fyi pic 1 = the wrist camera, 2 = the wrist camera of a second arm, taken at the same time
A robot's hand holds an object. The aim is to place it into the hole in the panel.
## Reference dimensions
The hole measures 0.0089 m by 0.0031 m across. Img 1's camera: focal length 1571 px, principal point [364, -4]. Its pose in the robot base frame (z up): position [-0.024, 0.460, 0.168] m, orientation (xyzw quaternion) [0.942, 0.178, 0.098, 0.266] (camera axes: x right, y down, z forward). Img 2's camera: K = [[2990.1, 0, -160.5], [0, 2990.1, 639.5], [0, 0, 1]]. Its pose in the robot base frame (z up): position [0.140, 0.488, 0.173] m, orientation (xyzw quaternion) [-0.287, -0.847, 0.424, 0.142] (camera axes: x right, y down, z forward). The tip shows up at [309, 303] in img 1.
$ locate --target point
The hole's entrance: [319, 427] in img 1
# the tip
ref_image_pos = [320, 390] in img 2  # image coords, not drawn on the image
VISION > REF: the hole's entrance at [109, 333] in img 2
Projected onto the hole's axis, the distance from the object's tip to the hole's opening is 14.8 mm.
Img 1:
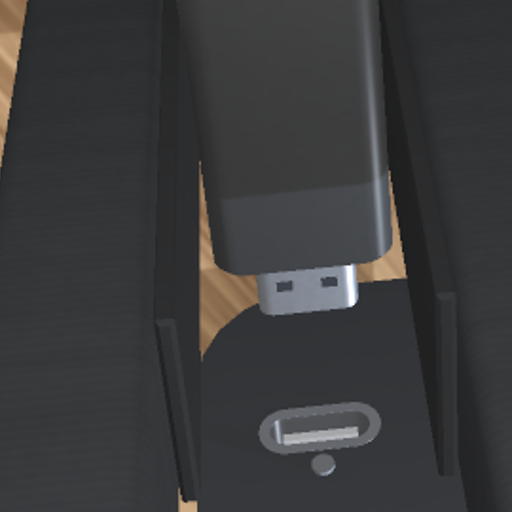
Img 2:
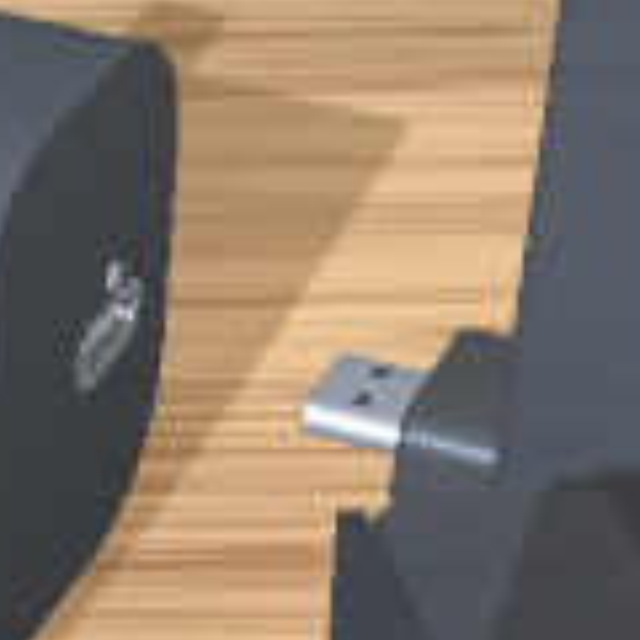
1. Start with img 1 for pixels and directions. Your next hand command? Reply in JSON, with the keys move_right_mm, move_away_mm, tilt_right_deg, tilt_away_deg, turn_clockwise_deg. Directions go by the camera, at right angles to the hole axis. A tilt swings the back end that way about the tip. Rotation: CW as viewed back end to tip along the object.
{"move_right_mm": -0.1, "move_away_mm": -0.2, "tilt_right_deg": 0, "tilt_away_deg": 0, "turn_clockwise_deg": 0}
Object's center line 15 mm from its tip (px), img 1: [294, 163]
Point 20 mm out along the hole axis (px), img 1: [302, 259]
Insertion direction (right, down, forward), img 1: [0.06, 0.84, 0.54]
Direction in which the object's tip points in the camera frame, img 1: [0.06, 0.84, 0.54]
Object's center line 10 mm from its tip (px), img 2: [470, 428]
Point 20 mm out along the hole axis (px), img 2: [398, 405]
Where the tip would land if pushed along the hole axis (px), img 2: [108, 338]
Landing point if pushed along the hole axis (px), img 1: [321, 425]
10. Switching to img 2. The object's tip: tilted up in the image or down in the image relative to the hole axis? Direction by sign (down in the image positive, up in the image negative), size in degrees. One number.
0
